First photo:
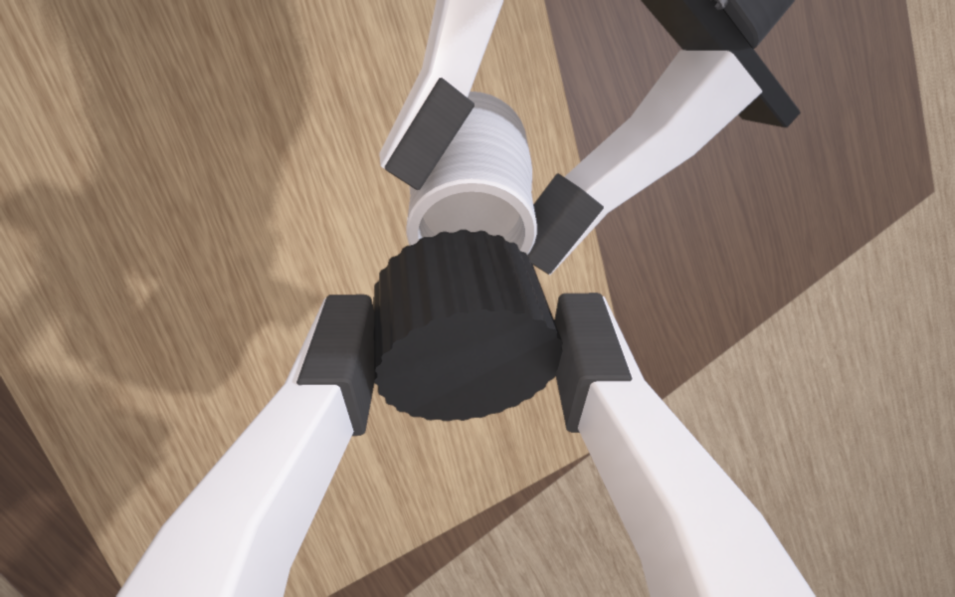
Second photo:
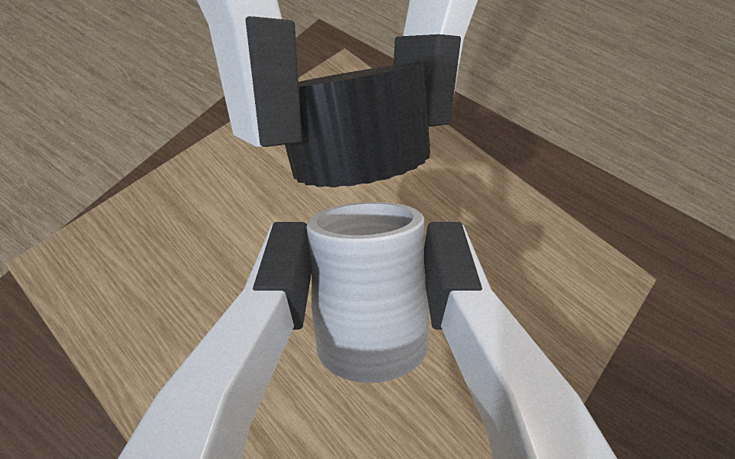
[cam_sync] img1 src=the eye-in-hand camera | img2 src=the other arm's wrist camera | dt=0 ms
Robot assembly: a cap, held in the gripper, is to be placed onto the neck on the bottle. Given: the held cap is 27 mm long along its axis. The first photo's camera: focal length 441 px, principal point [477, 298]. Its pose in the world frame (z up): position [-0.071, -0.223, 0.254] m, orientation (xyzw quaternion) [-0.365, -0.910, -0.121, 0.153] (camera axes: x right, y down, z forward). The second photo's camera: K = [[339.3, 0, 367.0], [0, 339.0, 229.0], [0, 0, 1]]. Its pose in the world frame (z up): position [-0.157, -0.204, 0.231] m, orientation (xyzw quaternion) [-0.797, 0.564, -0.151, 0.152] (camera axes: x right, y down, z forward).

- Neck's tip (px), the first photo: [471, 236]
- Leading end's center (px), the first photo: [456, 294]
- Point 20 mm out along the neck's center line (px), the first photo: [472, 286]
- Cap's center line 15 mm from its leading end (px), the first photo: [464, 336]
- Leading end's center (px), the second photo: [360, 161]
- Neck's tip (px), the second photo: [365, 217]
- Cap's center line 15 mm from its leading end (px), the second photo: [353, 115]
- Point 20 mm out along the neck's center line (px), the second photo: [361, 156]
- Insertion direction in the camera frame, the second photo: [0.05, 0.93, 0.35]
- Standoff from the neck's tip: 17 mm
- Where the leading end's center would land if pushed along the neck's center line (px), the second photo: [363, 210]
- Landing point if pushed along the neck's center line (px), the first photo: [457, 253]
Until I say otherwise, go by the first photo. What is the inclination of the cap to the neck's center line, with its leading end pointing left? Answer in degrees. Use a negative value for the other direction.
+9
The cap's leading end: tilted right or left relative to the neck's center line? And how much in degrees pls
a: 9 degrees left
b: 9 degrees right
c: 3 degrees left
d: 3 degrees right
a
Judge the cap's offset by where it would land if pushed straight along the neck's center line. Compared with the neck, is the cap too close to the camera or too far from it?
Too far
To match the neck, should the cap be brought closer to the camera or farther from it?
Closer
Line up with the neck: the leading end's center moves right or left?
Right
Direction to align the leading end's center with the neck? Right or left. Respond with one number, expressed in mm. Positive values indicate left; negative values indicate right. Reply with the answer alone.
-4
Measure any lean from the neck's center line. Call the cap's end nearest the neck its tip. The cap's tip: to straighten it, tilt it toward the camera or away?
Toward, by 2°.
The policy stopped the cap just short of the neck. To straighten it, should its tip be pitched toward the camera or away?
Its tip should be pitched toward the camera.
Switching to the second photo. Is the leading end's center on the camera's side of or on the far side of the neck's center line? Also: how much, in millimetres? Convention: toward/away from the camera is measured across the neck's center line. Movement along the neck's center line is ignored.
8 mm to the far side
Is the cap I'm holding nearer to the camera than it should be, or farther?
It's farther than it should be.
